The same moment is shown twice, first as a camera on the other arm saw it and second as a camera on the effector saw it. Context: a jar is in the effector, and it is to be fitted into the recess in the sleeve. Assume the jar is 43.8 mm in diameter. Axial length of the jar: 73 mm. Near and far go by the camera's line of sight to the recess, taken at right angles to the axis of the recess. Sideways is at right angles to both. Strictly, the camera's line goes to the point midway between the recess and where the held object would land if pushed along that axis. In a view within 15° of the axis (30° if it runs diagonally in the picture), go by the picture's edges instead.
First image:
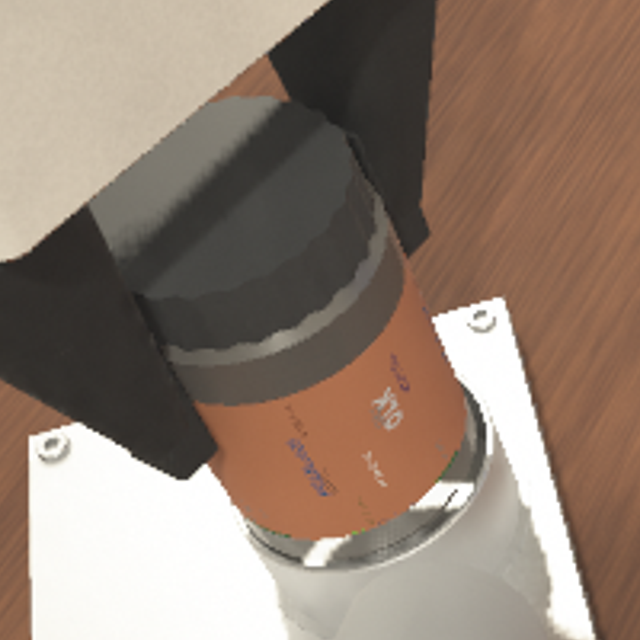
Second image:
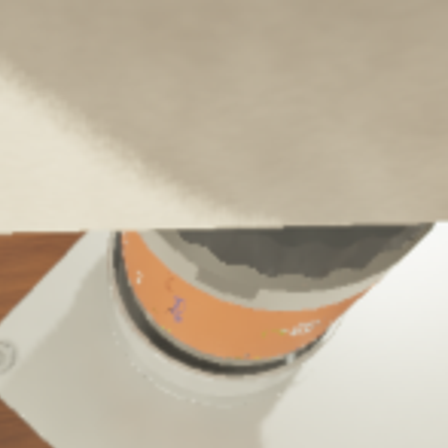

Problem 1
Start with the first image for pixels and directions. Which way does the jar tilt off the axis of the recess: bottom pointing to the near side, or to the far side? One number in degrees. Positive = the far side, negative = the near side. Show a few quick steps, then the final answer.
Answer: Bottom at (359, 462)
50 mm back along its center line: (265, 288)
If it were straight, that would be at (266, 287)
The difference has a component of 0.4 px to the near side
At about 4.43 px/mm, that's 0.4 / 4.43 = 0.1 mm
Its upper end leans asin(0.1 / 50) = 0° that way
Answer: 0

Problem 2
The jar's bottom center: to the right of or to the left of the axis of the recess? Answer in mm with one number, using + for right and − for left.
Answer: -0.7

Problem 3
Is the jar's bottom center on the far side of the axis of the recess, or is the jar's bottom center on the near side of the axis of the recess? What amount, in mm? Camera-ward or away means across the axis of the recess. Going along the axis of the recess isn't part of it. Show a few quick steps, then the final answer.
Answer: The first image: bottom at (359, 462), recess at (362, 457)
The second image: bottom at (237, 253), recess at (231, 256)
Let g be the gap along the axis, d the offset away from the first image's camera, and s the offset to the right in the first image
s ≈ -0.7 mm
In the first image it looks -0.5 mm out along the axis: 0.63 g + 0.77 d = -0.5
In the second image it looks 0.8 mm out along the axis: 0.29 g - 0.95 d + 0.13 s = 0.8
Solving: g = 0.3 mm, d = -0.9 mm
Answer: near side, 0.9 mm
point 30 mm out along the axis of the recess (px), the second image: (249, 203)
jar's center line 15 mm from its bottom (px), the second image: (246, 229)
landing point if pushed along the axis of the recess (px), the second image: (236, 254)
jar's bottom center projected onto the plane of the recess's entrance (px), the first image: (360, 462)
